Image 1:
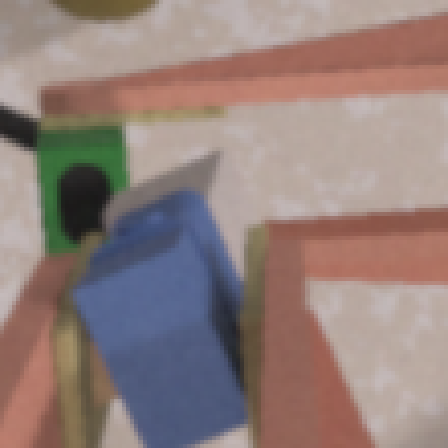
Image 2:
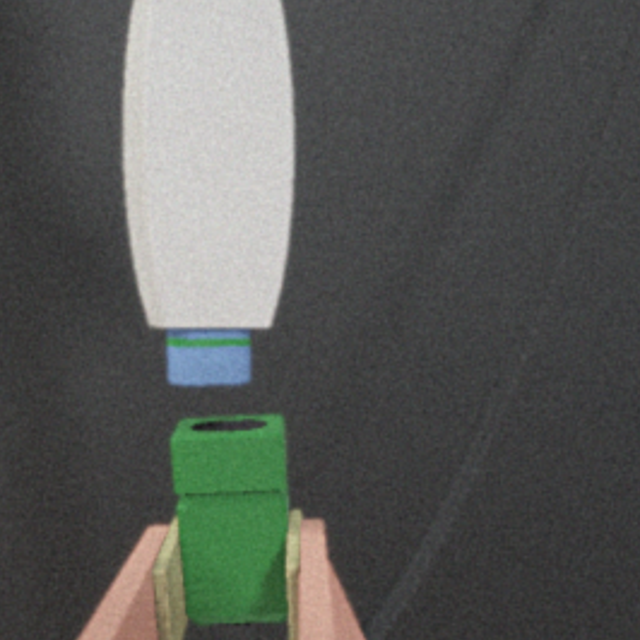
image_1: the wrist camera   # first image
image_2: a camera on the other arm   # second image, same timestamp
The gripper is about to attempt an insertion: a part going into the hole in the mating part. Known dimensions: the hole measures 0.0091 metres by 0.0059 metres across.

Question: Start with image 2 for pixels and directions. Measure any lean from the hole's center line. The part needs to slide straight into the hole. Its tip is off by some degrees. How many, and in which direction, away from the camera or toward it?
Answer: 6 degrees, toward the camera.
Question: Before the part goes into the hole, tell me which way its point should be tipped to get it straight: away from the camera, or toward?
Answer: Away
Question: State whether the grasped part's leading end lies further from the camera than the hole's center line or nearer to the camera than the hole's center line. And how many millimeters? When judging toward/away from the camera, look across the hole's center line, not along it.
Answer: nearer, 12.5 mm
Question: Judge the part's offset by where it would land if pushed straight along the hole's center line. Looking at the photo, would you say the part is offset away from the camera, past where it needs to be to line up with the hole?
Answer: No
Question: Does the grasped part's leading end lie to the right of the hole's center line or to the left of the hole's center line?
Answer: left
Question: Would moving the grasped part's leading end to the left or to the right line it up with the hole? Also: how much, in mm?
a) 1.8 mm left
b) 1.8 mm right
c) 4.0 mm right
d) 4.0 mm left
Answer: b
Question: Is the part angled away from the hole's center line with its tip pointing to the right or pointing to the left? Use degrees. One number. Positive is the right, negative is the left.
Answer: -3
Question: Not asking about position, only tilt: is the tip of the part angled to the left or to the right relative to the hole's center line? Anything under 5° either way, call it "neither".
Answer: neither
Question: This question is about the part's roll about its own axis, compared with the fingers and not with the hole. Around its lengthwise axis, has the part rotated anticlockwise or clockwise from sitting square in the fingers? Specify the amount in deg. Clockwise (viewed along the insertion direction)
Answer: anticlockwise, 20°
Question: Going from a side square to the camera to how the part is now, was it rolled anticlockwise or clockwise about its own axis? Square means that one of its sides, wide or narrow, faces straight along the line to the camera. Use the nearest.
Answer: anticlockwise
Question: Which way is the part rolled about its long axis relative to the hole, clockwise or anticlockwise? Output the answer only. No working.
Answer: anticlockwise
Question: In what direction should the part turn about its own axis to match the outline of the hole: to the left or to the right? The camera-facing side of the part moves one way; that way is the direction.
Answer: left
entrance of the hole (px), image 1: (85, 204)
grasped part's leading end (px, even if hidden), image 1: (210, 214)
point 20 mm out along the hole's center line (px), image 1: (85, 243)
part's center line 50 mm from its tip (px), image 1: (178, 313)
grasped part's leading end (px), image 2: (209, 382)
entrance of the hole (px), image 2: (228, 425)
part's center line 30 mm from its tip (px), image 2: (205, 68)
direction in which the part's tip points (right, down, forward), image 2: [0.00, 0.98, 0.22]
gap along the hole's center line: 7.6 mm
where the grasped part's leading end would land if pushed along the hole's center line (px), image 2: (215, 453)
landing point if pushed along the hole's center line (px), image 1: (205, 201)
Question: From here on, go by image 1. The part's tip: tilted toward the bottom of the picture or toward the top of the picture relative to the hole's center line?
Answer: down
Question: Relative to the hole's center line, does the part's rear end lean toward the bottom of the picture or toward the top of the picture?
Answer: up
